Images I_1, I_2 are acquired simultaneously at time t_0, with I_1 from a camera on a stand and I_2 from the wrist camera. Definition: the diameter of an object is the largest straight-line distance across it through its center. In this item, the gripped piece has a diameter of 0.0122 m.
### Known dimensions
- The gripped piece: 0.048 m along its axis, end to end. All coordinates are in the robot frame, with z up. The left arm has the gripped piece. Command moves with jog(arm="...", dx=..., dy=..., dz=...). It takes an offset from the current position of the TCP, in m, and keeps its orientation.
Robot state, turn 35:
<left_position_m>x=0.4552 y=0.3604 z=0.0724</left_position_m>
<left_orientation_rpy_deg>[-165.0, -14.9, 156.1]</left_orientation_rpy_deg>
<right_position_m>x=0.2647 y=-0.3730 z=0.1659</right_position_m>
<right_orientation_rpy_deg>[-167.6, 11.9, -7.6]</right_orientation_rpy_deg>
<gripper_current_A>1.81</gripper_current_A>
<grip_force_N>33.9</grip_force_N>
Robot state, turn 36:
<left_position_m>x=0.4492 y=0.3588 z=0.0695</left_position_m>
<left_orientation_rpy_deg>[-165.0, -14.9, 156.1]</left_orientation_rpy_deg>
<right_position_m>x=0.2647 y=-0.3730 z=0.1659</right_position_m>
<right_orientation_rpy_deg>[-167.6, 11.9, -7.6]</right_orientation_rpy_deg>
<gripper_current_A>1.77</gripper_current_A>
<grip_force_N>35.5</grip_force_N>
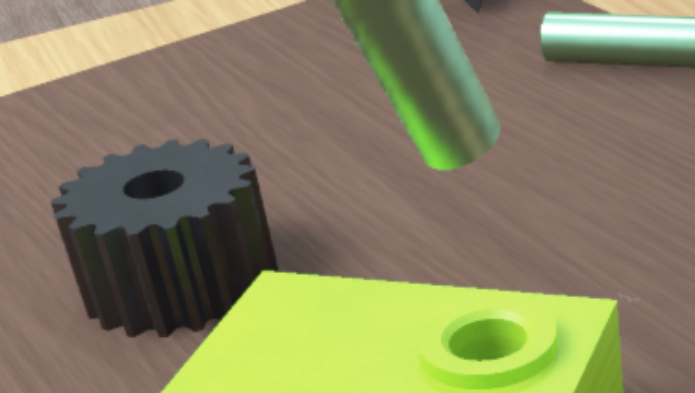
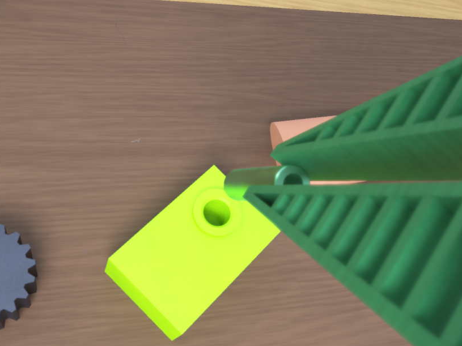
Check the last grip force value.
35.5 N
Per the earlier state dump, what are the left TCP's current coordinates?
x=0.4492 y=0.3588 z=0.0695
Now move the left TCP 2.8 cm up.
jog(arm="left", dx=0.0000, dy=0.0000, dz=0.0280)
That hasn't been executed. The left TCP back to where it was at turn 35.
jog(arm="left", dx=0.0060, dy=0.0016, dz=0.0029)
